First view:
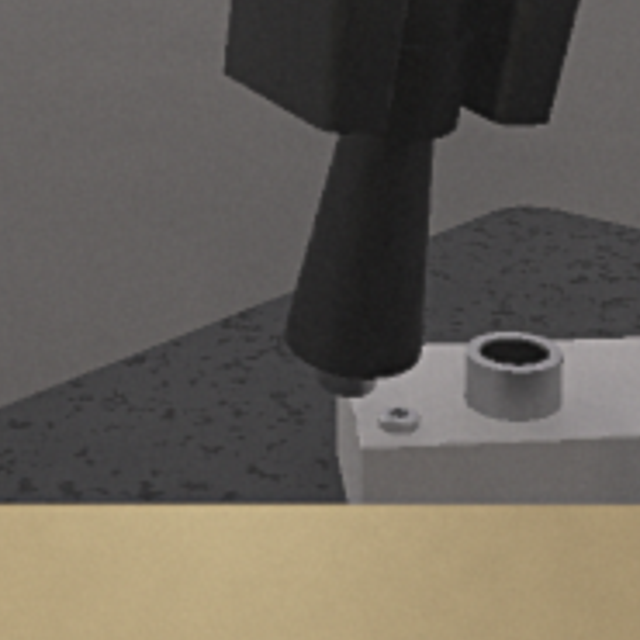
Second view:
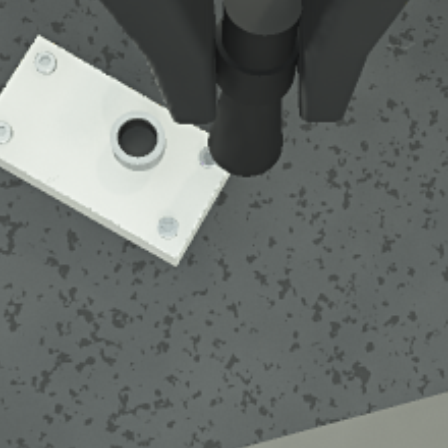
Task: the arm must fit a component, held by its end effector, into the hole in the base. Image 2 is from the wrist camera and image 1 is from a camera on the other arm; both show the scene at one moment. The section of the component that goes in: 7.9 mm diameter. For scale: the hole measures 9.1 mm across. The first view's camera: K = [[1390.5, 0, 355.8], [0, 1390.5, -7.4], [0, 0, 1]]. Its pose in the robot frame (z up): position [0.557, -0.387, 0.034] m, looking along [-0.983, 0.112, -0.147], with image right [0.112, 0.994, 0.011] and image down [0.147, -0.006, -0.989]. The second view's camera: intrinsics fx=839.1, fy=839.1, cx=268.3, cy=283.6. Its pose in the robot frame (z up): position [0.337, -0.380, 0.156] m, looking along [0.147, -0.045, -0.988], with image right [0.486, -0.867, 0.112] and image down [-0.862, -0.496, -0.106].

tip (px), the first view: [345, 380]
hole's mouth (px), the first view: [514, 351]
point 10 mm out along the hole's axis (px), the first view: [516, 280]
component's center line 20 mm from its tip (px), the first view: [369, 239]
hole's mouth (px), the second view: [137, 137]
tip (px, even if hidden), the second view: [243, 154]
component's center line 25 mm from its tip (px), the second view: [250, 101]
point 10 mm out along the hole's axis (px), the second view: [135, 125]
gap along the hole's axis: 0.9 mm
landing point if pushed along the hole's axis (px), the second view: [243, 155]
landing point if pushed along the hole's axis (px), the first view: [345, 387]
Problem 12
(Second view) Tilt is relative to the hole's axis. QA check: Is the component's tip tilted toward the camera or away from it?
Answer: The tip is tilted 11° toward the camera.
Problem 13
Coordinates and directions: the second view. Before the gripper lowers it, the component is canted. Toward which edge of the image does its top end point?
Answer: Left
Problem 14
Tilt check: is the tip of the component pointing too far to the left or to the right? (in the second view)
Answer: right
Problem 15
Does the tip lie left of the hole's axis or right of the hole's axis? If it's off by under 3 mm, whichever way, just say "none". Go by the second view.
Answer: right
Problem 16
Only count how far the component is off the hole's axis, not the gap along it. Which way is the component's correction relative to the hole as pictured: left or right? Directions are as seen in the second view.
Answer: Left
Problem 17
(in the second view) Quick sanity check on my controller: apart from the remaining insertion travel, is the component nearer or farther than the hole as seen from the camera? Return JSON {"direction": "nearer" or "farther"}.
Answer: {"direction": "nearer"}
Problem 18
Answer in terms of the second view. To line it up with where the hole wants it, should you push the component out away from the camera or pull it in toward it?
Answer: Push out
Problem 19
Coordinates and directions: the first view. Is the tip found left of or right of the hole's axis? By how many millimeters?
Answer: 21.9 mm left
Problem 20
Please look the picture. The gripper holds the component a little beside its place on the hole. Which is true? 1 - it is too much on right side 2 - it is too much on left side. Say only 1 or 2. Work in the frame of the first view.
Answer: 2
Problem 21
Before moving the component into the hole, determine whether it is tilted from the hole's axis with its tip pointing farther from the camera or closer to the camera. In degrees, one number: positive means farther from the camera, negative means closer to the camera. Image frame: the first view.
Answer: +8
